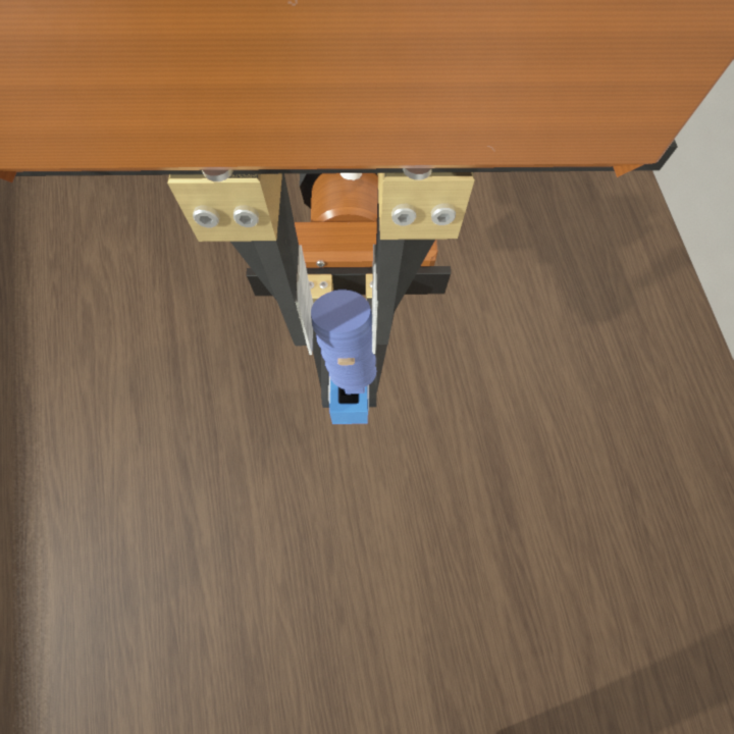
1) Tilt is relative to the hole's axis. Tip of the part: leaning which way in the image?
Right
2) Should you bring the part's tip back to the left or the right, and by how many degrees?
The left, 3°
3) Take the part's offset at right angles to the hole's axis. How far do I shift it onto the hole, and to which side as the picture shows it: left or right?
3.9 mm to the left
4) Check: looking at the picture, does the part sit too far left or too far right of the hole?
Too far right
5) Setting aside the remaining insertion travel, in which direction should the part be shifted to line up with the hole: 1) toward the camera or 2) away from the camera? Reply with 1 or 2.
1
